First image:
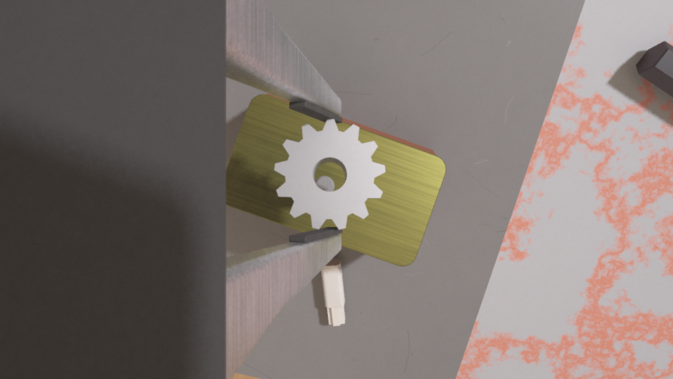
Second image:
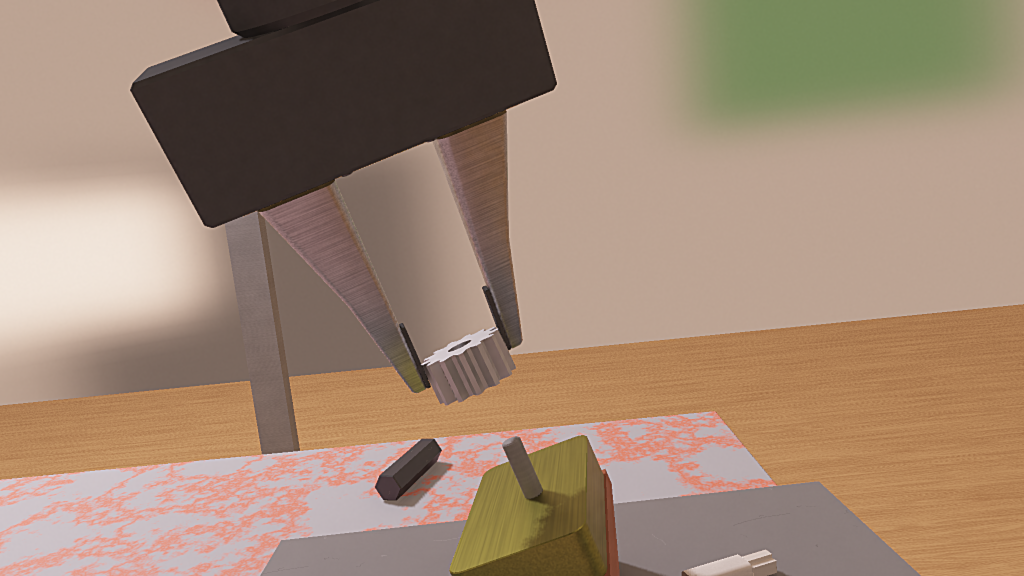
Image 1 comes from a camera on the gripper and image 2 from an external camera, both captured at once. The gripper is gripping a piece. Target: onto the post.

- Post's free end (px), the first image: (324, 186)
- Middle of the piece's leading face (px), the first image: (329, 177)
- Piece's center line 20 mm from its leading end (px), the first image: (329, 174)
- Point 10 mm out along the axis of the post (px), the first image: (324, 185)
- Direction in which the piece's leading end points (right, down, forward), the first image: [-0.01, 0.03, 1.00]
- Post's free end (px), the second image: (510, 440)
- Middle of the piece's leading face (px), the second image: (477, 384)
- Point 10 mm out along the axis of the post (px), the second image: (502, 421)
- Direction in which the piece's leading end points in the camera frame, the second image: [0.42, 0.90, 0.12]
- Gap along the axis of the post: 30.2 mm
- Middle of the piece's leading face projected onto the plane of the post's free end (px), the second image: (503, 442)
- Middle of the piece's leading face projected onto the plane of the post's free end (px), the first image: (328, 179)

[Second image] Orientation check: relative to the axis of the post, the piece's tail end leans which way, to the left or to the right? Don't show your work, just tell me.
Left

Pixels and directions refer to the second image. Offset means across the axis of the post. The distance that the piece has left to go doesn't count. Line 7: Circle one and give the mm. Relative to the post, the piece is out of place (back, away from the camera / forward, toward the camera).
Back, away from the camera, 1.8 mm

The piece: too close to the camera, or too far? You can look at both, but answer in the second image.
Too far

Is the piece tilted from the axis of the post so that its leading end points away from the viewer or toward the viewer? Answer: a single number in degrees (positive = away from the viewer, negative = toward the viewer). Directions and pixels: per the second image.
1

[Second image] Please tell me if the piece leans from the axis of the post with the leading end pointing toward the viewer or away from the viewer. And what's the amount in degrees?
Away, 1°

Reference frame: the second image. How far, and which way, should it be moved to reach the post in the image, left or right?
3.3 mm right

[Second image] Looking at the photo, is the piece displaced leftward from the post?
Yes

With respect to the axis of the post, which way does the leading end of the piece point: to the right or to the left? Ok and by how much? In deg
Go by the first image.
Right, 1°
